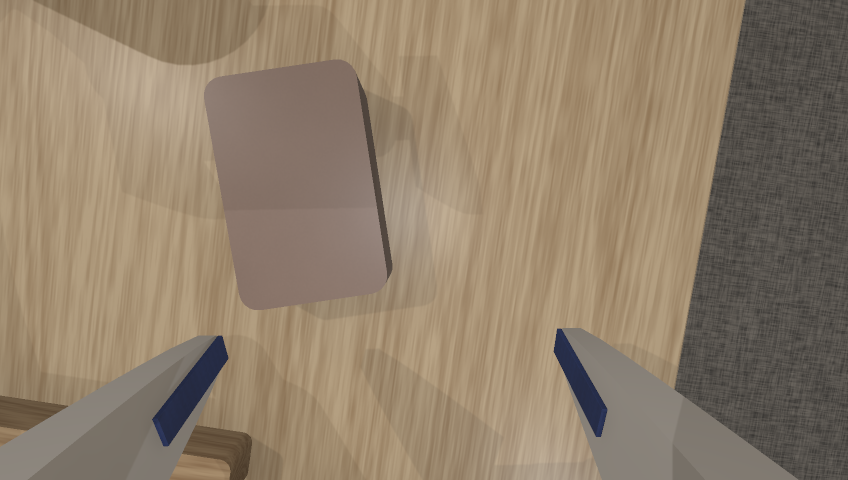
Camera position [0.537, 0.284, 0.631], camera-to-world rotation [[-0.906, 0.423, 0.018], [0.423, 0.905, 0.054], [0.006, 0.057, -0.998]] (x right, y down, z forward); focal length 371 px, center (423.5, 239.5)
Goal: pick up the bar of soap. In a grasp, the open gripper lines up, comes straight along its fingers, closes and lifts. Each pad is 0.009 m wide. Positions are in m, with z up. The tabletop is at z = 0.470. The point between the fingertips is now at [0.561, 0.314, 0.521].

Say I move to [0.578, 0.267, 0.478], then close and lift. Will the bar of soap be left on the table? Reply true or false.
false
